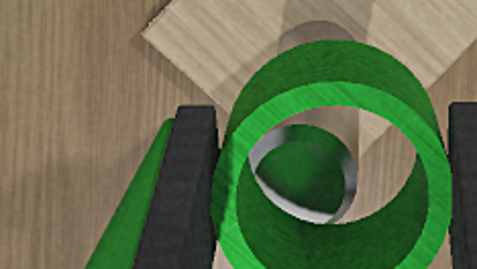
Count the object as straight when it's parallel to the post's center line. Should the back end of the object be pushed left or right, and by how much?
Left, 3°
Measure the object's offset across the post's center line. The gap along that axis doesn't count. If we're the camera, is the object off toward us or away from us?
toward us
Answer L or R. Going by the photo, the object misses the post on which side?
R
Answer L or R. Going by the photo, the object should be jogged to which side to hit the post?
L
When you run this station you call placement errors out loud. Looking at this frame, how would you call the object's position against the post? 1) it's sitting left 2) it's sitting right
2
